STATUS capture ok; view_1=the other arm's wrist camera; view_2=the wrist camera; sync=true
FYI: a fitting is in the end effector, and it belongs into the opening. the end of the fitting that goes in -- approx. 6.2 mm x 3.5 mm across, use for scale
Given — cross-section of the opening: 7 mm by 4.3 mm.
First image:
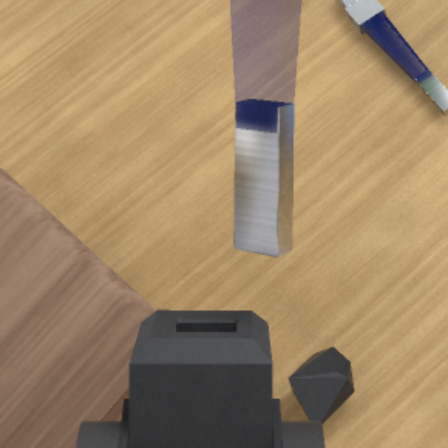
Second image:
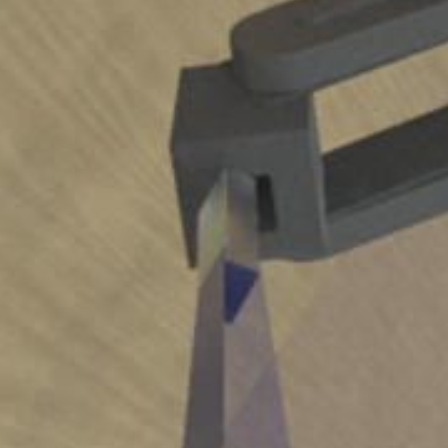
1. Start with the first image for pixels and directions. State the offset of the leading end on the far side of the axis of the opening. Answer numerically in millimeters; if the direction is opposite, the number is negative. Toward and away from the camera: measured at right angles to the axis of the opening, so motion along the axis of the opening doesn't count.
2
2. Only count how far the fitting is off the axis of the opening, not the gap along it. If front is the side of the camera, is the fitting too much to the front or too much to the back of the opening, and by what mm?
Too much to the back, 2 mm.
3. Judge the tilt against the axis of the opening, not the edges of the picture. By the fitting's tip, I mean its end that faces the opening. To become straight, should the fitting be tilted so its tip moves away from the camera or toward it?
It should be tilted so its tip moves toward the camera.
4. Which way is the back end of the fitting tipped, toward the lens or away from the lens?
Toward the lens
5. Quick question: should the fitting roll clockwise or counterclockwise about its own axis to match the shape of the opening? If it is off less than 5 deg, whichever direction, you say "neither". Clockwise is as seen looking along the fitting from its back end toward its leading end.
counterclockwise
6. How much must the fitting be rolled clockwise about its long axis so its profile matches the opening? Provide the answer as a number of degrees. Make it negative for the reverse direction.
-34
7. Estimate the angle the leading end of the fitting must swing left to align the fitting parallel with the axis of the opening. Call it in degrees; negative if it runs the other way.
-1
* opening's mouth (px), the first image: (206, 325)
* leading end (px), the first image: (262, 249)
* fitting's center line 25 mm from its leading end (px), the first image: (265, 36)
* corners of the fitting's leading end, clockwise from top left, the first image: (232, 248), (249, 242), (293, 251), (277, 258)
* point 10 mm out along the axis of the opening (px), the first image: (206, 236)
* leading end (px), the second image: (226, 195)
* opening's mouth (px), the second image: (253, 206)
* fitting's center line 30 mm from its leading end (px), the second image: (231, 378)
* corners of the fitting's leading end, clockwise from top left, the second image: (224, 165), (255, 177), (228, 226), (197, 214)
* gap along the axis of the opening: 8 mm
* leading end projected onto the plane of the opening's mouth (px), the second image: (230, 154)
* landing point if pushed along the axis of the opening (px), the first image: (263, 321)
